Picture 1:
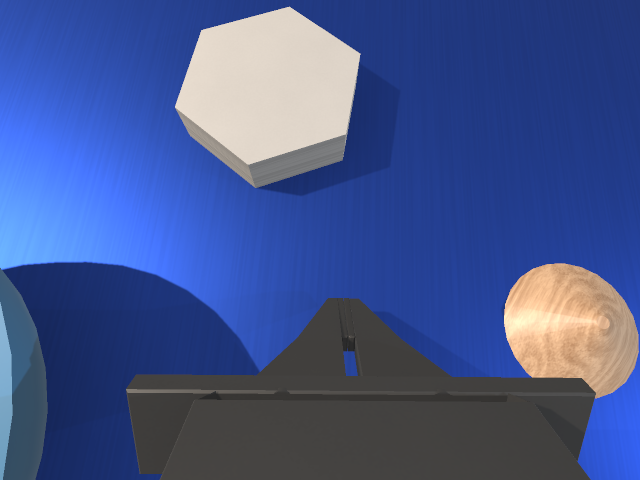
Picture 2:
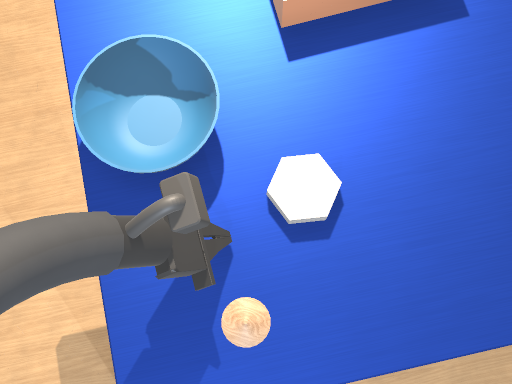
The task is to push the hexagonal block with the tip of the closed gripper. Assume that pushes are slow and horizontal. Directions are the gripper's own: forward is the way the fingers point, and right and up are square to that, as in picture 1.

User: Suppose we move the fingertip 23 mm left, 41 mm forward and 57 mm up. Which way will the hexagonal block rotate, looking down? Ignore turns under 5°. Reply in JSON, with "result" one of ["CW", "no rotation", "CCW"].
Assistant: {"result": "no rotation"}

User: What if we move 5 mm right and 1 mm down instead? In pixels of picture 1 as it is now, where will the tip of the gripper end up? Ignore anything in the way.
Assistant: (355, 305)
